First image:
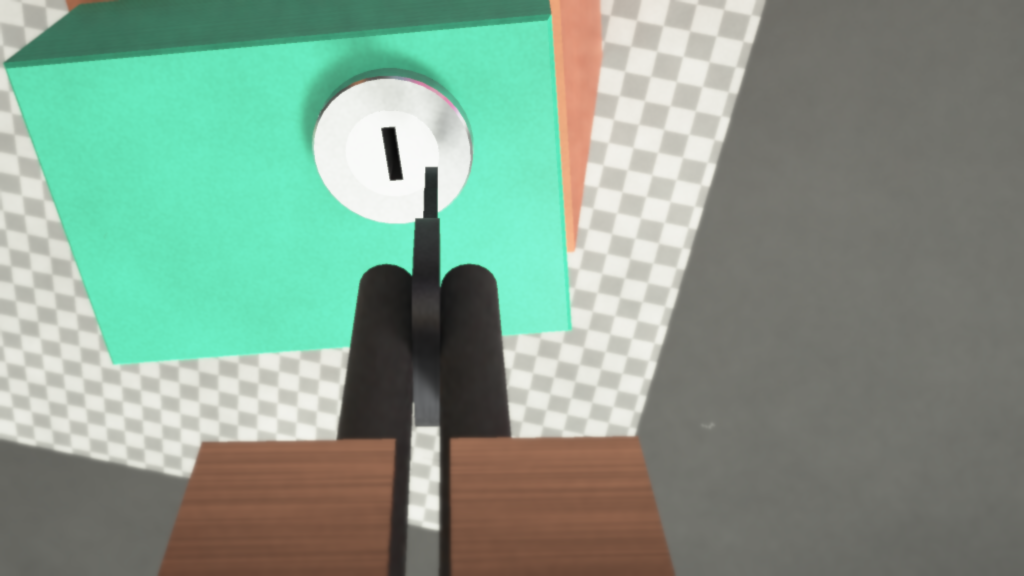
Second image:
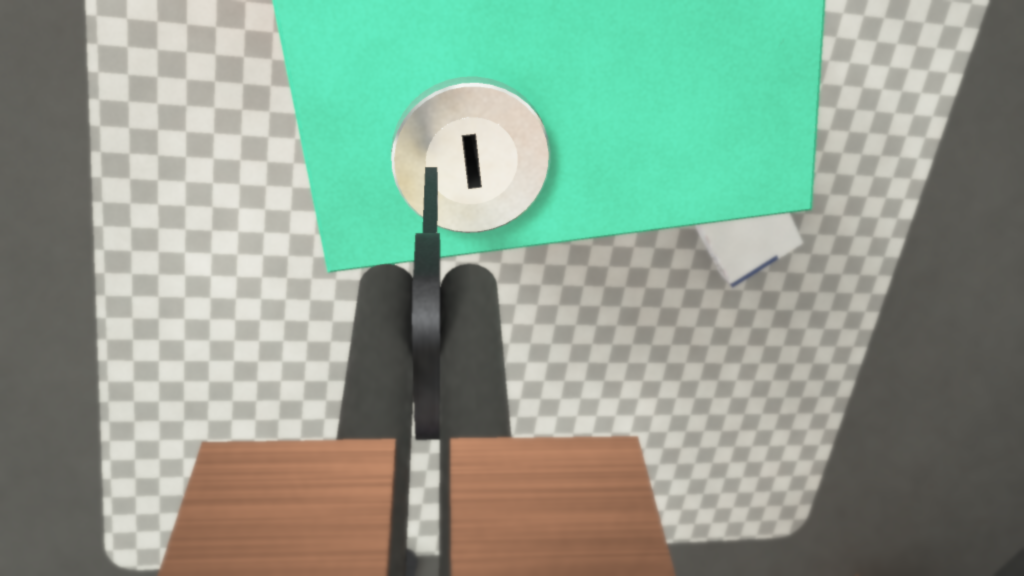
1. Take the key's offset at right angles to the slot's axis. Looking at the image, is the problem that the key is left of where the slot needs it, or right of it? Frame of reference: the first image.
It's right of it.

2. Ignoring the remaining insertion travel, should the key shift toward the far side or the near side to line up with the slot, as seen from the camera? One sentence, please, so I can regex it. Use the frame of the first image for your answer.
It should shift toward the far side.

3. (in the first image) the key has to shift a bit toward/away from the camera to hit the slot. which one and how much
away, 1.8 mm

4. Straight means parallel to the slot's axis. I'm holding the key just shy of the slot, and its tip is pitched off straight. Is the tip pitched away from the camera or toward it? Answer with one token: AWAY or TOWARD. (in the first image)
AWAY

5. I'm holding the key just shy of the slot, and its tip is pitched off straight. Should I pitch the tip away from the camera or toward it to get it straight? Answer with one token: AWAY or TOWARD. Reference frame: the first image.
TOWARD

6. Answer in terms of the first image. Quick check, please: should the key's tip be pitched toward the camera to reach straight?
Yes

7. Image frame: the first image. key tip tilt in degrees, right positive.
-3

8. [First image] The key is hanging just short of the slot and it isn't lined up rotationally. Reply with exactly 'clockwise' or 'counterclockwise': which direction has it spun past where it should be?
clockwise

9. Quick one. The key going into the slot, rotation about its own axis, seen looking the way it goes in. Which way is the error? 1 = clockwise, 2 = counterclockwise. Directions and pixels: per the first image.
1
